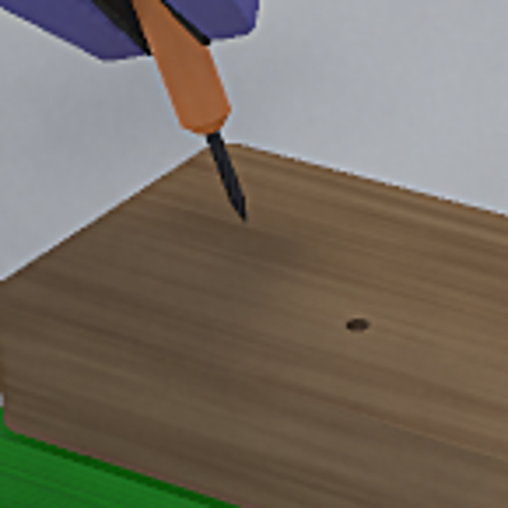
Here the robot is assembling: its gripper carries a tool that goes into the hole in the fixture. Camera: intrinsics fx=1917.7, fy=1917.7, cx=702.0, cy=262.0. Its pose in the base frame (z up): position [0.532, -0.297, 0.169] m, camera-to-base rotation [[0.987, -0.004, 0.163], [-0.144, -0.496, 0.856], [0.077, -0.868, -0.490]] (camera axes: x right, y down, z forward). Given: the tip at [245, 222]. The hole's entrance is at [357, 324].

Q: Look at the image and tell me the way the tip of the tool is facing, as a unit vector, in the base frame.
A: [0.31, -0.16, -0.94]

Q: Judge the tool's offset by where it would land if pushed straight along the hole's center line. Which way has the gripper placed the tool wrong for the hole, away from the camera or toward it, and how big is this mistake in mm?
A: Away from the camera, 15 mm.

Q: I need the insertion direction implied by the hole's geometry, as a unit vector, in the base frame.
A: [0.00, 0.00, -1.00]

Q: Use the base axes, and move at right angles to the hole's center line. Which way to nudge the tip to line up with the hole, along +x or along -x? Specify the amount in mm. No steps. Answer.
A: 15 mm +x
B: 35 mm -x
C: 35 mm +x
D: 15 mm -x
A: A

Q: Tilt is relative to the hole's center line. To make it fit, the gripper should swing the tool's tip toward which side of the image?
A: Left

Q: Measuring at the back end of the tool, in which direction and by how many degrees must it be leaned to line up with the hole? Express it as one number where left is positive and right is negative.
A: -17°

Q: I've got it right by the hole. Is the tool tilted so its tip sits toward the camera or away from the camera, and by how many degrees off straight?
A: Tip toward the camera, 10°

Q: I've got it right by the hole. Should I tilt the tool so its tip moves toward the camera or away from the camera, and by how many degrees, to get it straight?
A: Tip away from the camera, 10°
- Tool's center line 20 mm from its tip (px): [194, 85]
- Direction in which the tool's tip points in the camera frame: [0.25, 0.89, 0.37]
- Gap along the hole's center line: 7 mm
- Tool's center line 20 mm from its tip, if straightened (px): [239, 87]
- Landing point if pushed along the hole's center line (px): [247, 269]
